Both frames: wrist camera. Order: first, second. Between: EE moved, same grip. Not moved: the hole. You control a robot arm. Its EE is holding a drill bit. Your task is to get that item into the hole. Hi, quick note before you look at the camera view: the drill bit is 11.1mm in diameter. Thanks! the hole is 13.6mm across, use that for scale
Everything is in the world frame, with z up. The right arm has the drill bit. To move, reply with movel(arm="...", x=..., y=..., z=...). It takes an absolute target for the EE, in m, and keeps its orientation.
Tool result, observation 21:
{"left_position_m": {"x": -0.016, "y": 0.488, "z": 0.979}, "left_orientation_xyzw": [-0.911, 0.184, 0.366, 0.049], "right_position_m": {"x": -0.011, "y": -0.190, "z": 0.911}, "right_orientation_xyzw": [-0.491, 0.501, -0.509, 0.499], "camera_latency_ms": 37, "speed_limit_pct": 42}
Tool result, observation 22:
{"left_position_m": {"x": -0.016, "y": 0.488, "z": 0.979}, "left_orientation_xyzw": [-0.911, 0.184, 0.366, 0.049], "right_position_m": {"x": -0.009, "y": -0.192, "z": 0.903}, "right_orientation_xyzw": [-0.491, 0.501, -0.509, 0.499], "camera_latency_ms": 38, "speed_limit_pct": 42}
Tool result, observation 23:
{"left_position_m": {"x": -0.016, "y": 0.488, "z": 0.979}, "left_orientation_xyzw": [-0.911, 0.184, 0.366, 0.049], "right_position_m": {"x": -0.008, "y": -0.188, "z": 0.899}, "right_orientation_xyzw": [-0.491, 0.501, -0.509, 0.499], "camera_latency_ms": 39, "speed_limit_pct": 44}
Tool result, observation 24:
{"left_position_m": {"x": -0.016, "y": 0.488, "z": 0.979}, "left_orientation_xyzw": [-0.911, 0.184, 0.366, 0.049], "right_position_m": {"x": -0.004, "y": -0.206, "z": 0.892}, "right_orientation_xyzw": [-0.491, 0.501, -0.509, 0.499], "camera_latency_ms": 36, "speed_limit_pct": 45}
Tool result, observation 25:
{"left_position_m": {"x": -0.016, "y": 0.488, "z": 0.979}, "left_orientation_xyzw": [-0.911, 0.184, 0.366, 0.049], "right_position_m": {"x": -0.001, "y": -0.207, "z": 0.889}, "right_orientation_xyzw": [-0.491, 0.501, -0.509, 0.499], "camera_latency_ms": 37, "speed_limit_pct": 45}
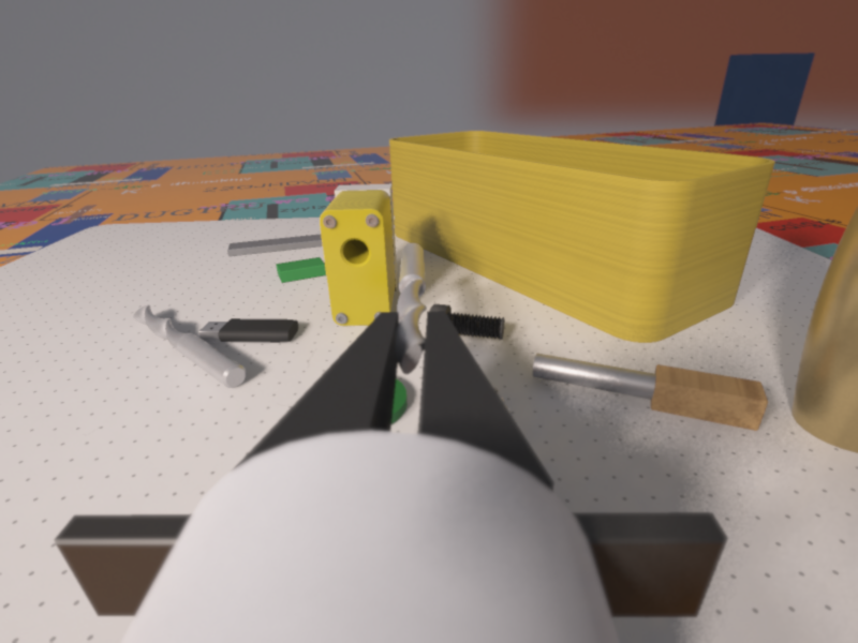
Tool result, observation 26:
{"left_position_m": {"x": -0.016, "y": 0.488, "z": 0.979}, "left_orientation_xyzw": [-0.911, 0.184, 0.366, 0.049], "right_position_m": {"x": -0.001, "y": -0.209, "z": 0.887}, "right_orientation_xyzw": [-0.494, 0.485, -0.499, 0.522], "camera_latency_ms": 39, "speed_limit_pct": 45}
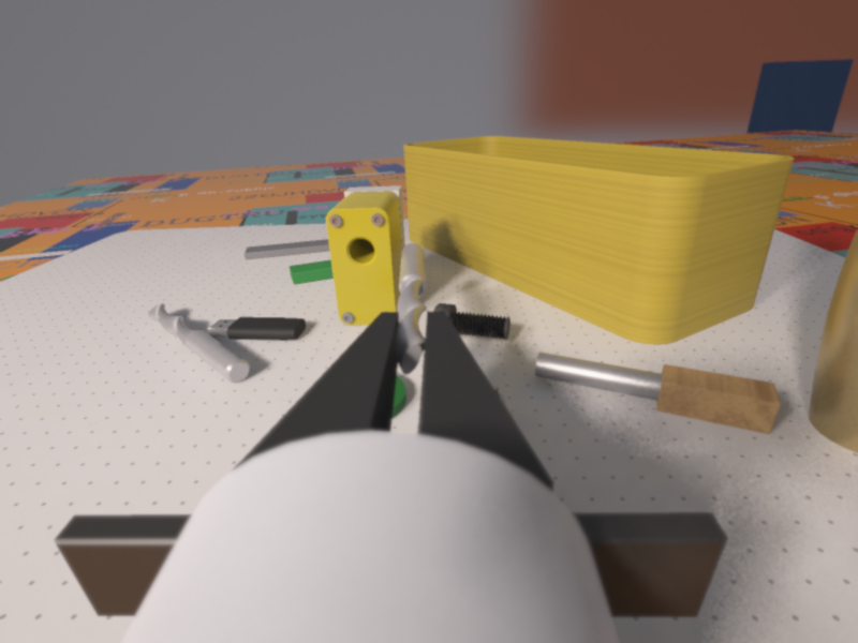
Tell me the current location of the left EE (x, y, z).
{"x": -0.016, "y": 0.488, "z": 0.979}
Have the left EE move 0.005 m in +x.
movel(arm="left", x=-0.011, y=0.488, z=0.979)
